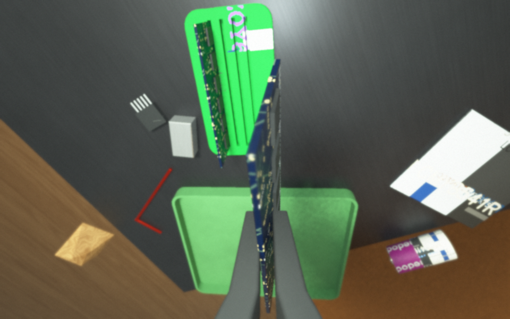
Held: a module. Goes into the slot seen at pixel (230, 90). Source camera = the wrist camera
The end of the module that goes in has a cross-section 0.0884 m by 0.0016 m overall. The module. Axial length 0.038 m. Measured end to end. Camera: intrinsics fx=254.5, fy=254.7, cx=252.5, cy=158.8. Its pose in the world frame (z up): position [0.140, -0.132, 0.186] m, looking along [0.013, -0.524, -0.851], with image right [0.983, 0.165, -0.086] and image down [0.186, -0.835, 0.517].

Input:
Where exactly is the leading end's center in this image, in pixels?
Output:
(278, 171)
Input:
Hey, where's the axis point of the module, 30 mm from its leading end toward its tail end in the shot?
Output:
(267, 242)
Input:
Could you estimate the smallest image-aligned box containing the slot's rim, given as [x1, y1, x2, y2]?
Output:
[219, 21, 239, 144]
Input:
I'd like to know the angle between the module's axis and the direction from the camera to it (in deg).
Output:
47°
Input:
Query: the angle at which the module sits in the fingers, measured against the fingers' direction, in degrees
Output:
22°
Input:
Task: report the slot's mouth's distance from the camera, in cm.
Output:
18.7 cm
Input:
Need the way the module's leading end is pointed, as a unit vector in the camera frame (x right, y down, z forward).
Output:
[0.19, -0.70, 0.69]
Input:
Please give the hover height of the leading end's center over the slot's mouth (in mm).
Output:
94.1 mm
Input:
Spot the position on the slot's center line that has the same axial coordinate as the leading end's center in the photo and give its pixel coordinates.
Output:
(192, 159)
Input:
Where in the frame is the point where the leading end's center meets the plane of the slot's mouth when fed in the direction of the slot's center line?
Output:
(278, 96)
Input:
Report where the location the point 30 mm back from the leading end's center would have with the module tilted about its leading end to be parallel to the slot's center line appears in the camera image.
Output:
(278, 229)
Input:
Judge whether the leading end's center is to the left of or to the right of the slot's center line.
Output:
Right
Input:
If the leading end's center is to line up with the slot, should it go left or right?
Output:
Left
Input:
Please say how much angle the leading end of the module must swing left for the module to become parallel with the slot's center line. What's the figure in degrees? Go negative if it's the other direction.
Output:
2
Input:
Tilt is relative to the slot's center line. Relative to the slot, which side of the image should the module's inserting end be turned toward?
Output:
Left
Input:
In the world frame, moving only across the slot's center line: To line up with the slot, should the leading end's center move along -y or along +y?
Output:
-y
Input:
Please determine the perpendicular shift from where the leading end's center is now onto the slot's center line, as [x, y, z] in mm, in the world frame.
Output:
[-34.0, -2.3, 0.0]
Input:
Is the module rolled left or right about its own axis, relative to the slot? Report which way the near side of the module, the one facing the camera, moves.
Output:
Right
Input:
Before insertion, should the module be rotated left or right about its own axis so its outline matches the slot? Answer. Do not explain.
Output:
Left
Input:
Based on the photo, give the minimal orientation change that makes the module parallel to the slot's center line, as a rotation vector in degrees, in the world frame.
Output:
[-14, 4, 0]
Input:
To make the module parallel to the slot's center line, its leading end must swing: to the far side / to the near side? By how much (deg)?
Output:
Far side, 15°
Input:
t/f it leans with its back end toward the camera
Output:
false
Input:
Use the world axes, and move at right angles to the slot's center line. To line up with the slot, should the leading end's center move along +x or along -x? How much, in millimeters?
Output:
-x, 34.0 mm
